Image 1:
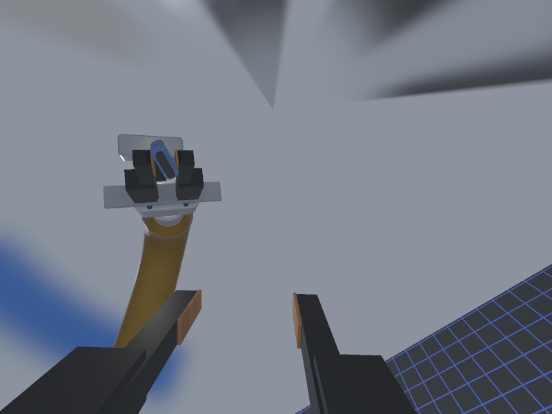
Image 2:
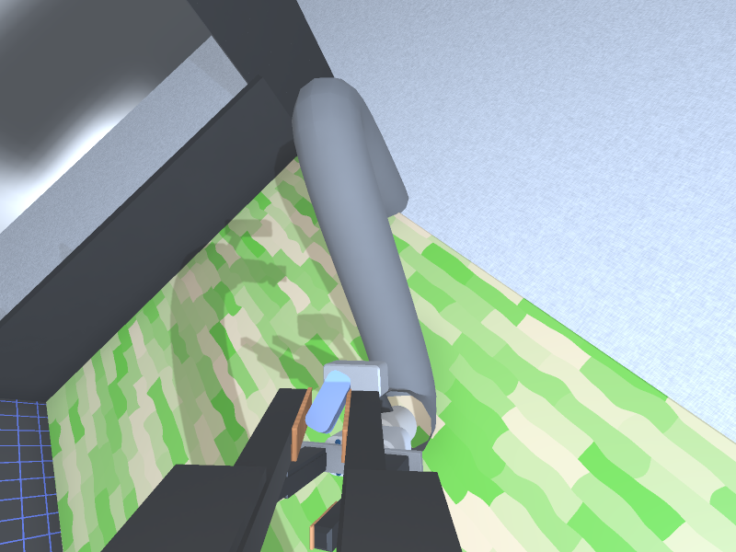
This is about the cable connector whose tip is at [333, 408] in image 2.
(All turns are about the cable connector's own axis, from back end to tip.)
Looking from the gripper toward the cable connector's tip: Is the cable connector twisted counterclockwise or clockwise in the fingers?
clockwise
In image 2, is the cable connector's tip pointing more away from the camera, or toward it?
away
